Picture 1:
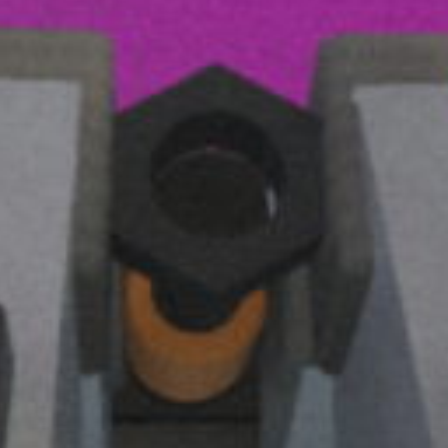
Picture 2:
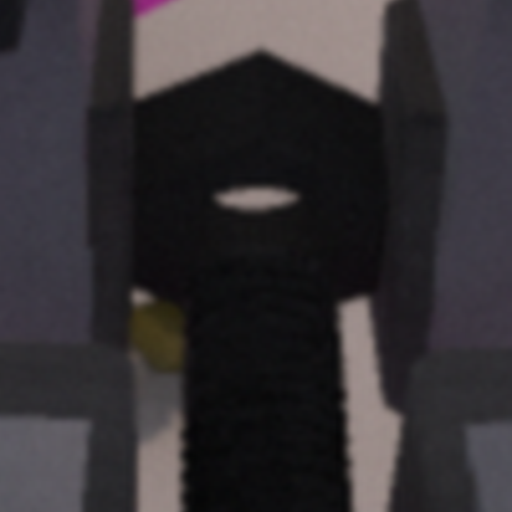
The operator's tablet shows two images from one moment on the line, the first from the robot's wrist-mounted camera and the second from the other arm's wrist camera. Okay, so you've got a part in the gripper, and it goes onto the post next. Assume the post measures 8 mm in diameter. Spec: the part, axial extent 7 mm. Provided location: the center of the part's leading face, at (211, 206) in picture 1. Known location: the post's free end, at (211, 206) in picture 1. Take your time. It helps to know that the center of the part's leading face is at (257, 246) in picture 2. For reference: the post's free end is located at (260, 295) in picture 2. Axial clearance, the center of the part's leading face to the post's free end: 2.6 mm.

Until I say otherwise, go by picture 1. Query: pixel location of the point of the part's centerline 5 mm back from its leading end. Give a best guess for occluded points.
(216, 182)
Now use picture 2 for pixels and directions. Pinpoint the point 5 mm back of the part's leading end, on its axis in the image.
(255, 177)
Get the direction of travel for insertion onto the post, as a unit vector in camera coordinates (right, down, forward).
[0.04, 0.61, -0.79]
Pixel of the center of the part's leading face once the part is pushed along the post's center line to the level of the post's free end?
(258, 284)
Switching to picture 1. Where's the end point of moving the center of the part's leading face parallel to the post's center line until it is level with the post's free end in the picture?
(209, 217)
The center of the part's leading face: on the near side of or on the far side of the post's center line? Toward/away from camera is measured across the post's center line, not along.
Near side
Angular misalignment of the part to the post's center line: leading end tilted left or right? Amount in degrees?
0°
